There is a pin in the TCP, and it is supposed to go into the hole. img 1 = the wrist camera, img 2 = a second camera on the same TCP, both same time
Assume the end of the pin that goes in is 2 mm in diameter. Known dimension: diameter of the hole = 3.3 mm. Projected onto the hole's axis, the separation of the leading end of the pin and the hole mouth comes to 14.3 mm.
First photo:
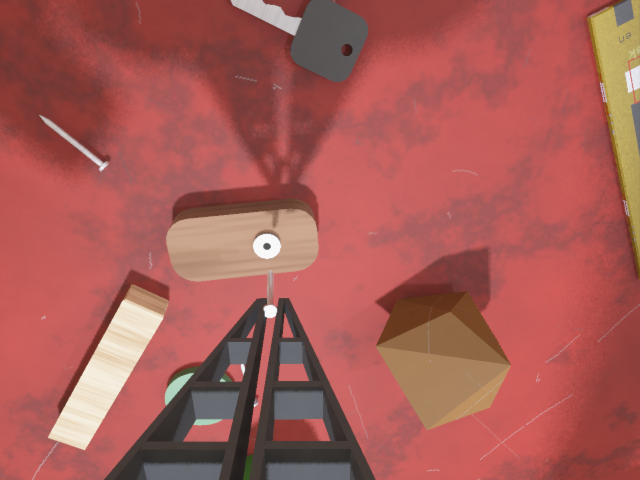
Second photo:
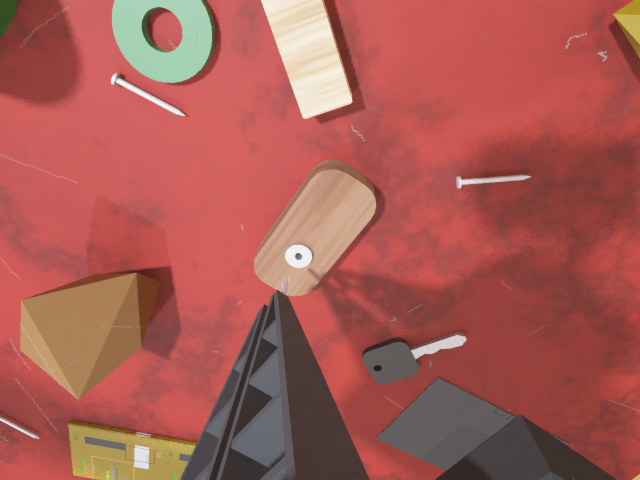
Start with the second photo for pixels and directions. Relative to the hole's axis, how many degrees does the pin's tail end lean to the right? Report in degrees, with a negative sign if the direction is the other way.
0
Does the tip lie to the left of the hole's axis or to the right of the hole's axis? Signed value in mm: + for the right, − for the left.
-3.0
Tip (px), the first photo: [270, 270]
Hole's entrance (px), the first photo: [266, 246]
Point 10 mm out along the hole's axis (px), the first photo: [266, 258]
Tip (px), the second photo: [287, 274]
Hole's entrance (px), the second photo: [298, 256]
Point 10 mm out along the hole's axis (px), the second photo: [296, 270]
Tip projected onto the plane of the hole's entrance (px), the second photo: [291, 254]
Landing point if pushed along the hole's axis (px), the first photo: [270, 252]
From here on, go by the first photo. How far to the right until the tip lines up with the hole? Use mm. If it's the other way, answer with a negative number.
-1.5
